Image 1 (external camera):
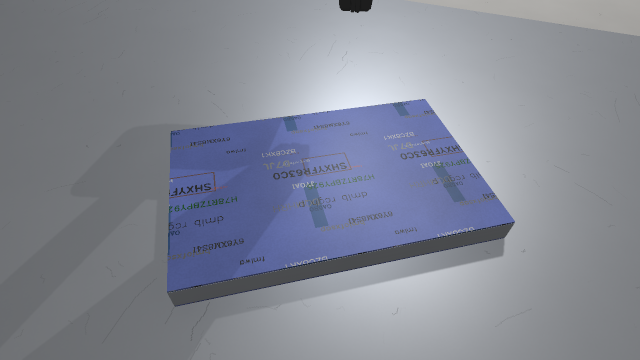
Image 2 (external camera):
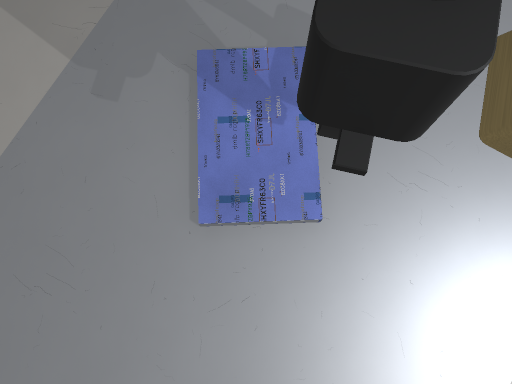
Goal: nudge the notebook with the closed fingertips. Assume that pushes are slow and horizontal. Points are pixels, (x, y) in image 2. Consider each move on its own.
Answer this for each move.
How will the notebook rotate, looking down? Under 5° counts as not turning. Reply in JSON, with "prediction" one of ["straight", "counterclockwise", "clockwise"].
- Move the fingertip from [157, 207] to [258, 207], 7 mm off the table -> {"prediction": "counterclockwise"}
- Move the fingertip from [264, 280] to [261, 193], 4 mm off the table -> {"prediction": "straight"}
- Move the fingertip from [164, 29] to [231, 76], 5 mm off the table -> {"prediction": "clockwise"}
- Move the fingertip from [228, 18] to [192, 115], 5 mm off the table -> {"prediction": "counterclockwise"}
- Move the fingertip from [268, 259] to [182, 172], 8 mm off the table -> {"prediction": "clockwise"}
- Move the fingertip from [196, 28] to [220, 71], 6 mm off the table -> {"prediction": "straight"}
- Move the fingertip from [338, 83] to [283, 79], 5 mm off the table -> {"prediction": "counterclockwise"}
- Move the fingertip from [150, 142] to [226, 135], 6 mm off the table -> {"prediction": "straight"}
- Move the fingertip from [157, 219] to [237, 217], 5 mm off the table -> {"prediction": "counterclockwise"}
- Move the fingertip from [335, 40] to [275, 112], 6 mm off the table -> {"prediction": "counterclockwise"}
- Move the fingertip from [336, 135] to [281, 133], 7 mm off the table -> {"prediction": "straight"}
